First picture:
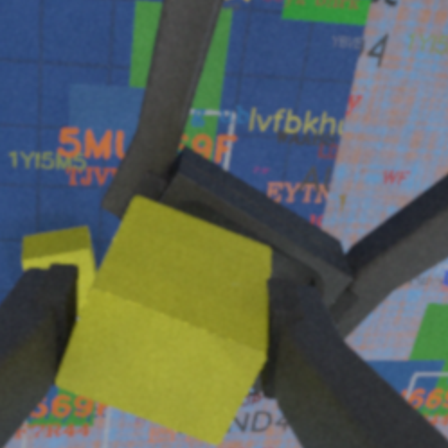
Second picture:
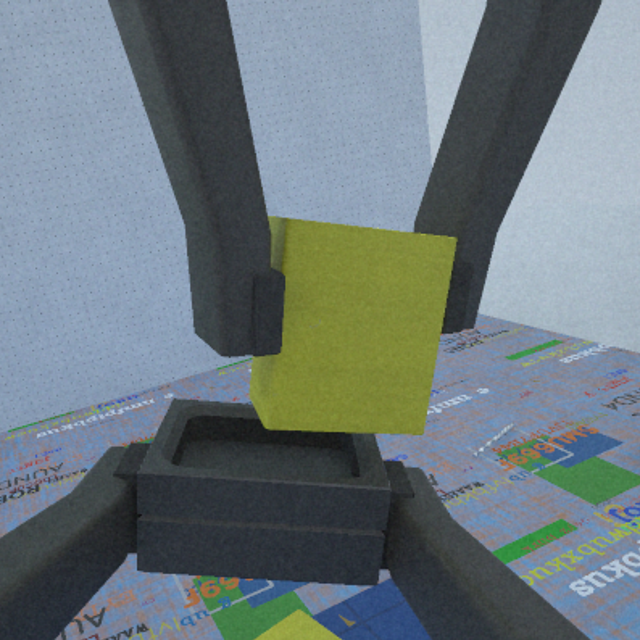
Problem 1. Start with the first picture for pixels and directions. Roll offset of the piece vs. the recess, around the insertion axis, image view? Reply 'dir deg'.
ccw 11
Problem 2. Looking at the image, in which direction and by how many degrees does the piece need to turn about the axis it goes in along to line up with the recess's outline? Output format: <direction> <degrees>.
clockwise 11
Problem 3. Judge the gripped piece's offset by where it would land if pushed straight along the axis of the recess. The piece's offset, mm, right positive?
-9 mm
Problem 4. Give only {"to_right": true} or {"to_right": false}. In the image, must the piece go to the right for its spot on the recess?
{"to_right": true}
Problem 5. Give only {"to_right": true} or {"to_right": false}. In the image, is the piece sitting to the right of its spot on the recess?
{"to_right": false}
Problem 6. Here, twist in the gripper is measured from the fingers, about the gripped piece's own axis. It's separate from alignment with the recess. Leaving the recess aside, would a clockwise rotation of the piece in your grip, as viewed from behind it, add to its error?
Yes
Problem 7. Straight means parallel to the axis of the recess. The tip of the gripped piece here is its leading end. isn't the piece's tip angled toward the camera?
yes
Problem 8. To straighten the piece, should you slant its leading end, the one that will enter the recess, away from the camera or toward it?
away
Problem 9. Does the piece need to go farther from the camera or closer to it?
Farther from the camera, by 11 mm.
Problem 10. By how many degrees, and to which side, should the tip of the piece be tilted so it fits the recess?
4° to the left
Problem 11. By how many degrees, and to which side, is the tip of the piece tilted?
4° to the right
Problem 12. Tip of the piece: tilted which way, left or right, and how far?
4° to the right
